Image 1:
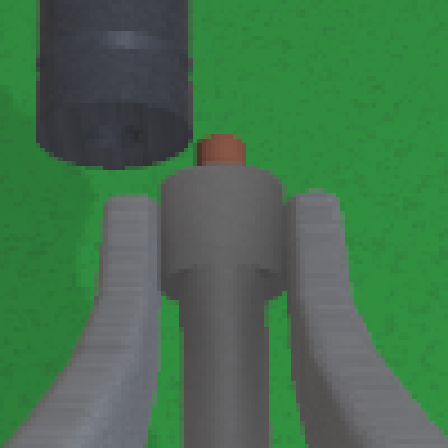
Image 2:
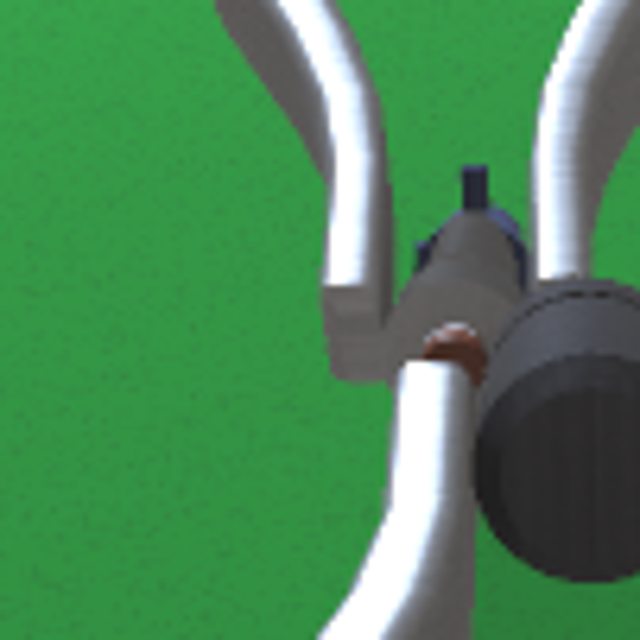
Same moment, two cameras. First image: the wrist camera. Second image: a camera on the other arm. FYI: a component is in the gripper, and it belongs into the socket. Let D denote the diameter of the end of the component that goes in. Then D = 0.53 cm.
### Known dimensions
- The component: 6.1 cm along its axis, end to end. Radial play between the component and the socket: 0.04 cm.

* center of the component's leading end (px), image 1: (220, 145)
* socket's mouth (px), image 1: (113, 136)
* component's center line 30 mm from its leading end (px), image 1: (225, 426)
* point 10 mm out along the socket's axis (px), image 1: (113, 225)
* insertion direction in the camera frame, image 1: [0.01, -0.96, 0.28]
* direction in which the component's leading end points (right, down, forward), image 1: [0.01, -0.96, 0.28]
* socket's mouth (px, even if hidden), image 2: (589, 377)
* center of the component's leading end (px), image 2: (452, 368)
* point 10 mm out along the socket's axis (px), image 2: (588, 350)
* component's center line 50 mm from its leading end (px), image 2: (478, 261)
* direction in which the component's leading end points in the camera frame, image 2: [-0.06, 0.30, -0.95]
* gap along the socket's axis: 1.6 mm
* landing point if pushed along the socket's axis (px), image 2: (451, 372)
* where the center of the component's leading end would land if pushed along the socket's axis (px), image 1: (219, 131)
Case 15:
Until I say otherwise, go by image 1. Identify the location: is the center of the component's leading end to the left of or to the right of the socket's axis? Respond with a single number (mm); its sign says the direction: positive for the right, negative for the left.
+11.0
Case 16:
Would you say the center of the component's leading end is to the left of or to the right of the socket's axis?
right
